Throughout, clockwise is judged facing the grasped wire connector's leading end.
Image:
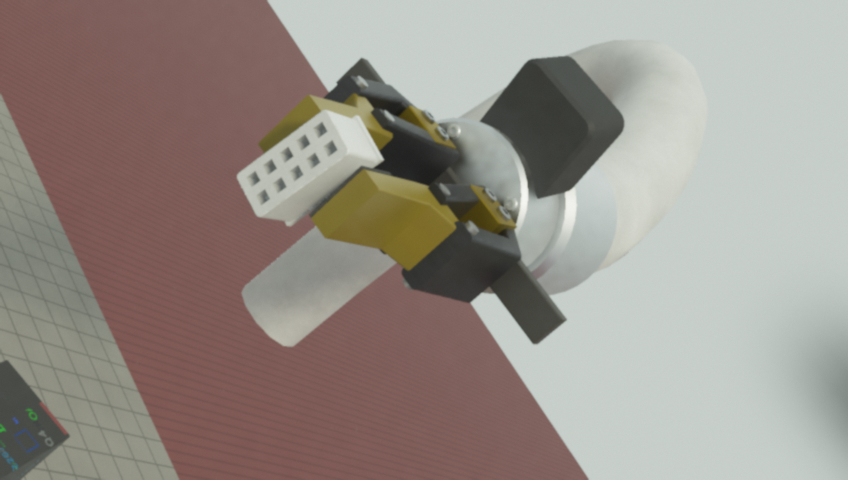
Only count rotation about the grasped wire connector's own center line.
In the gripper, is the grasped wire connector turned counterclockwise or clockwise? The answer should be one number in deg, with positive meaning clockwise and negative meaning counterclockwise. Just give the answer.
7.5

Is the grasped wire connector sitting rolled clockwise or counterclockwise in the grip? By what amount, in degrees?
Clockwise, 7.5 deg
